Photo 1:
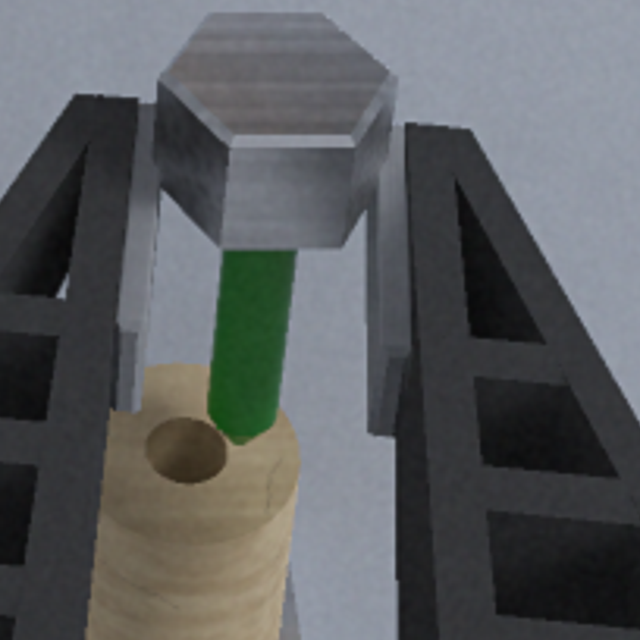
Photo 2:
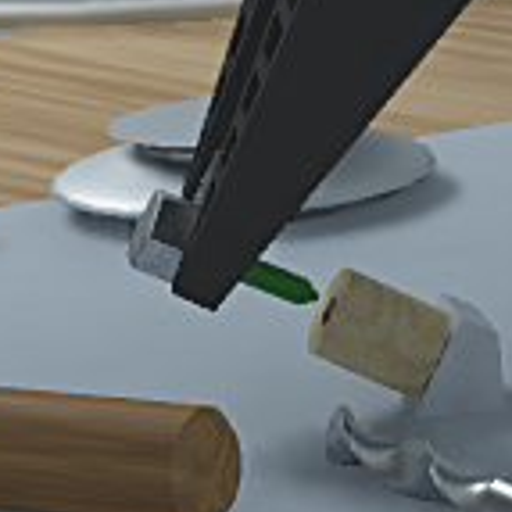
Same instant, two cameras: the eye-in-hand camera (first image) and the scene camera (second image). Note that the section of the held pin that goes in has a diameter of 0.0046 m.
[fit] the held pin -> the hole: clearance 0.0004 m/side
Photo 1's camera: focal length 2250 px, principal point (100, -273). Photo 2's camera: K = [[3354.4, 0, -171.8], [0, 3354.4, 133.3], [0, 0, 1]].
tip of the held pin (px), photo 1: (238, 439)
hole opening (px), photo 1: (186, 450)
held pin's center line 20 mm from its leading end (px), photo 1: (265, 203)
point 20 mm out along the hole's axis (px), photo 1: (206, 224)
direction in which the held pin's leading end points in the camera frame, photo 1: [-0.05, 0.87, 0.50]
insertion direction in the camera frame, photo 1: [-0.04, 0.85, 0.53]
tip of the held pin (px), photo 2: (318, 298)
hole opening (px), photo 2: (328, 310)
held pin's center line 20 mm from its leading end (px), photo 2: (201, 250)
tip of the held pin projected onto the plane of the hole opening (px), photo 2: (327, 302)
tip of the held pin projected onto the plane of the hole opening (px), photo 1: (237, 456)
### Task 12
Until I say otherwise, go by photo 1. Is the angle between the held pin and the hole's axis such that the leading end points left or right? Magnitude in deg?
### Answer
0°
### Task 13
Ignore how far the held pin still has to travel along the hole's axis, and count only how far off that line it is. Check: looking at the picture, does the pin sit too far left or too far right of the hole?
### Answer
Too far right
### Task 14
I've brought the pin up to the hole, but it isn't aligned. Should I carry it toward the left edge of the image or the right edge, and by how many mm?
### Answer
The left edge, 3.3 mm
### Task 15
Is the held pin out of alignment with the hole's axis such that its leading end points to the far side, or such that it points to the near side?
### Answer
near side
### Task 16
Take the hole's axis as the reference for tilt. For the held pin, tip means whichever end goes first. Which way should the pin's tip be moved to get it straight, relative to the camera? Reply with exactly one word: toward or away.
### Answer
away
